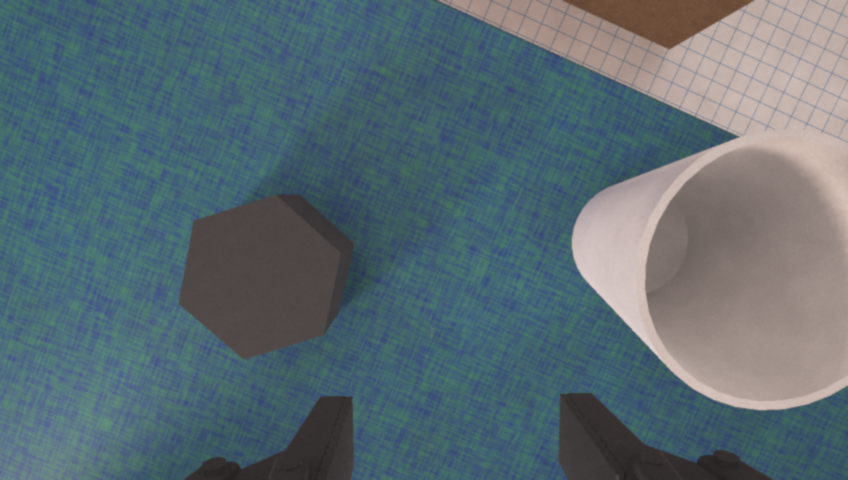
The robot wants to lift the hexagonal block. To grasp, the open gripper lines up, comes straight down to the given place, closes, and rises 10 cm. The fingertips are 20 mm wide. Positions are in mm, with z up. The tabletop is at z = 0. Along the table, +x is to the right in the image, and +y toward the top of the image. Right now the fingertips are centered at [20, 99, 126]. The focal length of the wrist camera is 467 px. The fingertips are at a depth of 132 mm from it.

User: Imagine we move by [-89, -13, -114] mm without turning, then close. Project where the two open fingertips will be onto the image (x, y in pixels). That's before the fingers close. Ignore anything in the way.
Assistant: [214, 345] and [325, 344]

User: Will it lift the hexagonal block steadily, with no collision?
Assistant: No.

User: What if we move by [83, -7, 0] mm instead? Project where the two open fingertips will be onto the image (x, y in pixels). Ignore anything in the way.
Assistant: [645, 453] and [847, 450]

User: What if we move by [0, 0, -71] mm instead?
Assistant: [376, 348] and [510, 346]
